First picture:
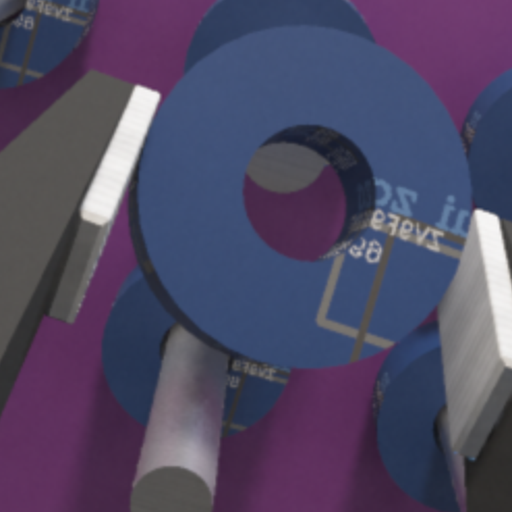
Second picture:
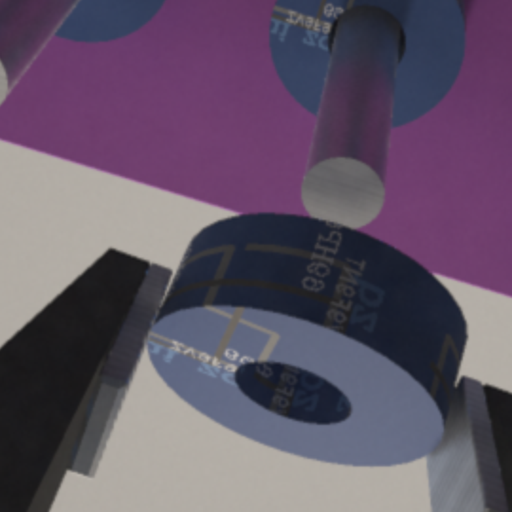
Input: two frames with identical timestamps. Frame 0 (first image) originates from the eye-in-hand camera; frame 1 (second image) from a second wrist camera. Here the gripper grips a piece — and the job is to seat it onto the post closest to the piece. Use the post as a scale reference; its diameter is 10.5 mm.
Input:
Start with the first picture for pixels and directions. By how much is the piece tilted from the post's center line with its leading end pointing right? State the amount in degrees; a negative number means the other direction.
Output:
-12.0
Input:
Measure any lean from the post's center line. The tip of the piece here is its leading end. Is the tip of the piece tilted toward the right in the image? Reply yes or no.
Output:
no
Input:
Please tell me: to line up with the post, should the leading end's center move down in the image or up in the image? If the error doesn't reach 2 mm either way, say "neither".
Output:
neither
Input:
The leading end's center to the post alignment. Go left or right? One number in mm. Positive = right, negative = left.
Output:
-0.1
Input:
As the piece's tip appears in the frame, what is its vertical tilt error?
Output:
Tip tilted down
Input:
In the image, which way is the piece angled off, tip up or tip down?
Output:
Tip down
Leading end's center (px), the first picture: [285, 205]
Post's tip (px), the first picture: [283, 150]
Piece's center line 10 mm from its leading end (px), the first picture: [307, 194]
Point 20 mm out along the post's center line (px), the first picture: [284, 195]
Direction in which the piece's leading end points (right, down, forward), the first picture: [-0.25, 0.19, 0.95]
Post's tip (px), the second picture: [342, 194]
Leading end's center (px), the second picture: [324, 303]
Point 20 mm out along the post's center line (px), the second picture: [328, 286]
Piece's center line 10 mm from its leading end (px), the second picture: [296, 382]
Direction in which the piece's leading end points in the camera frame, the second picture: [0.28, -0.81, 0.52]
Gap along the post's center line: 23.2 mm
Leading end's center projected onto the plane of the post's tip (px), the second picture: [341, 193]
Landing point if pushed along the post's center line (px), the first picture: [284, 150]
